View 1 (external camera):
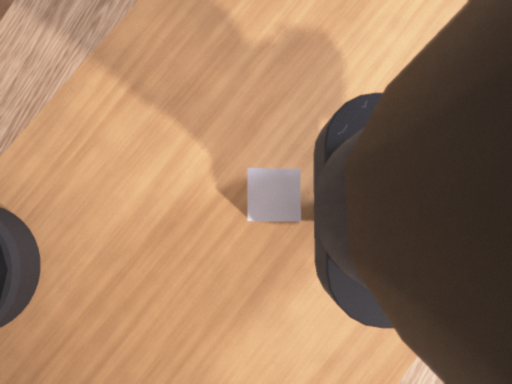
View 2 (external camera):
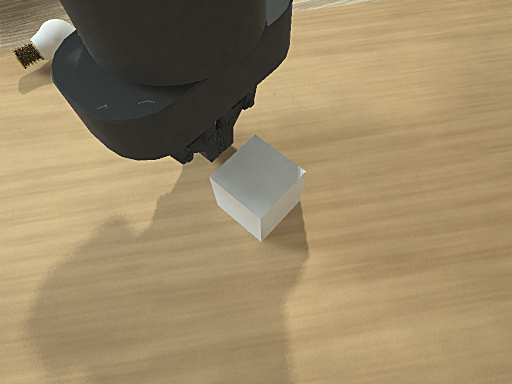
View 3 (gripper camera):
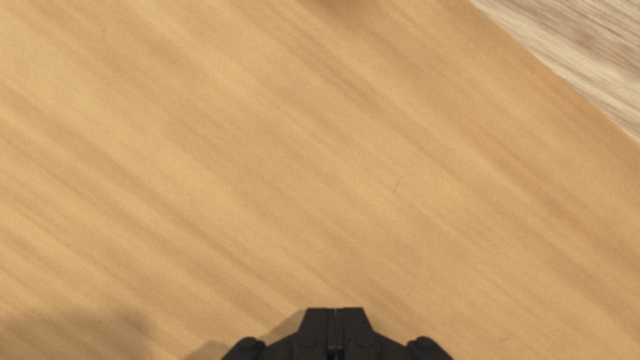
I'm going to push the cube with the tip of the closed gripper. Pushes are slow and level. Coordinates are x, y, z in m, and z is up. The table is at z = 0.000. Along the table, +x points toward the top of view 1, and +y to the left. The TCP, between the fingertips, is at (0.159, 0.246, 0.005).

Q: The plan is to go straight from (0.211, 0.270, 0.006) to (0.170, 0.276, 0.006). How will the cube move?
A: It slides, and turns clockwise by about 70° (seen from above).
